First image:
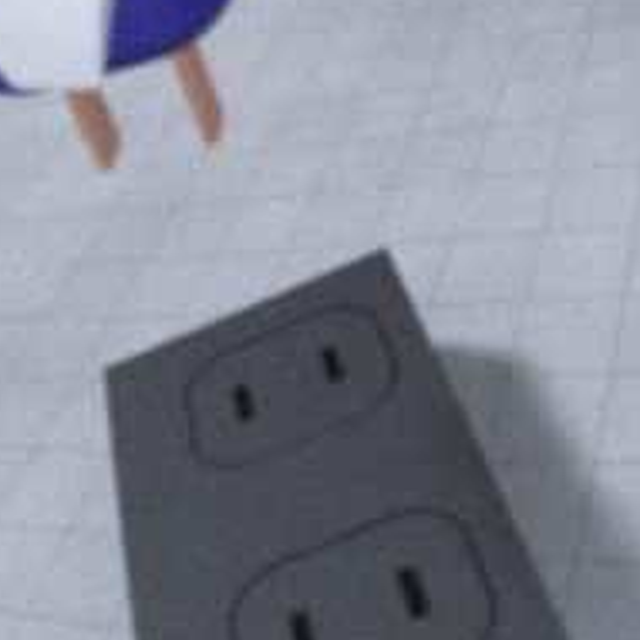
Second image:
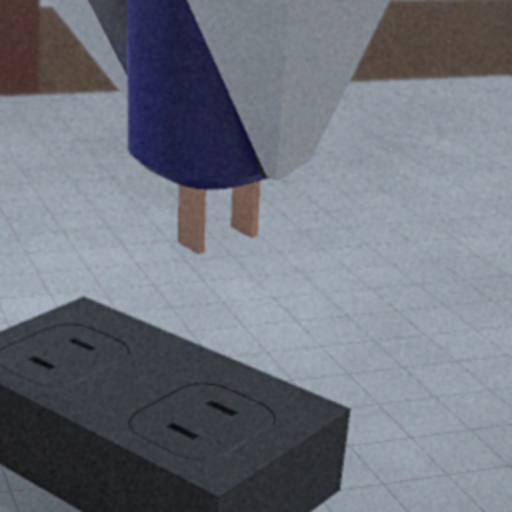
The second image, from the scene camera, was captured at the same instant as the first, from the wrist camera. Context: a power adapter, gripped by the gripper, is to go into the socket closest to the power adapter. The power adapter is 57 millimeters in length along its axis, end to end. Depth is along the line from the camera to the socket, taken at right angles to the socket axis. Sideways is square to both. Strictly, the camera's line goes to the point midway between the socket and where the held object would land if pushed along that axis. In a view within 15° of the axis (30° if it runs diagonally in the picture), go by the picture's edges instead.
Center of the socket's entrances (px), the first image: (287, 383)
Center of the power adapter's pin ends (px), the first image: (164, 144)
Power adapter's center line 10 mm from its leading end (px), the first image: (131, 70)
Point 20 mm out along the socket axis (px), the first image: (227, 271)
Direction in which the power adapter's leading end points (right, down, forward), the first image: [0.28, 0.79, 0.54]
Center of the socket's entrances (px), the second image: (202, 419)
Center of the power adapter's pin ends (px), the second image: (217, 240)
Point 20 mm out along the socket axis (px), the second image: (209, 329)
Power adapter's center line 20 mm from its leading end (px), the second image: (221, 139)
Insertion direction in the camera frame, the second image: [-0.03, 0.92, 0.38]
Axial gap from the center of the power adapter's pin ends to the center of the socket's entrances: 38.9 mm
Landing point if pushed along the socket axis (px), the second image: (203, 421)
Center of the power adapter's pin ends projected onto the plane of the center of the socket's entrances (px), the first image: (289, 378)
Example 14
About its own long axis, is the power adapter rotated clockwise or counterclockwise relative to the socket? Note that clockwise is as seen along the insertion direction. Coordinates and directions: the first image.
Clockwise
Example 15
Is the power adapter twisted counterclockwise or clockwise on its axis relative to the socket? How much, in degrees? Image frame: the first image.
14.1° clockwise
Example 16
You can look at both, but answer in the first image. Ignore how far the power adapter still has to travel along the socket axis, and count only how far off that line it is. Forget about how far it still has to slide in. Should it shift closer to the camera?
Yes
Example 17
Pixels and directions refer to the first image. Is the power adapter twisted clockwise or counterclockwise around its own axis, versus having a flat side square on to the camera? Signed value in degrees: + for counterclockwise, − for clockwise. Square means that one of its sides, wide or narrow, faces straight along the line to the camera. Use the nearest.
-20.2
